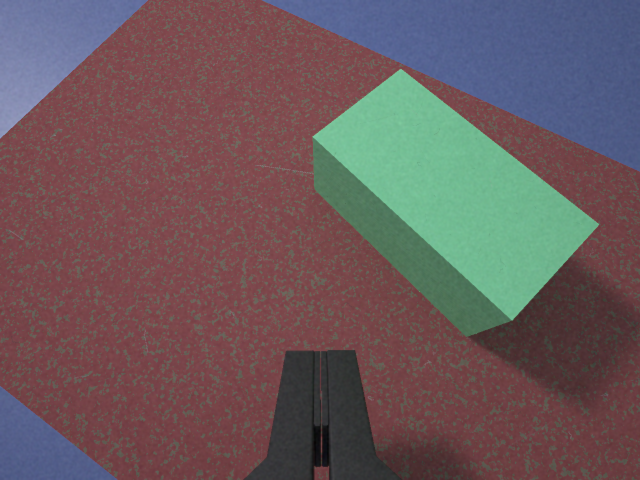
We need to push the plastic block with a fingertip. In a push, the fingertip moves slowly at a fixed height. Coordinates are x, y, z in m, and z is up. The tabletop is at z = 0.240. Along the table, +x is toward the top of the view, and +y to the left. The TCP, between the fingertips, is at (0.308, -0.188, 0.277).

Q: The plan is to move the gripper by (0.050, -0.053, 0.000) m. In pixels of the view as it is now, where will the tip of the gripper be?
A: (457, 233)

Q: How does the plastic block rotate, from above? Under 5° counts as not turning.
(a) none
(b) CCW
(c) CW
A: b

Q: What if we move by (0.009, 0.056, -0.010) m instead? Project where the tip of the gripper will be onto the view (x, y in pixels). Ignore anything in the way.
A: (170, 346)

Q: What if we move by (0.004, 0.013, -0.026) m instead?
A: (288, 362)
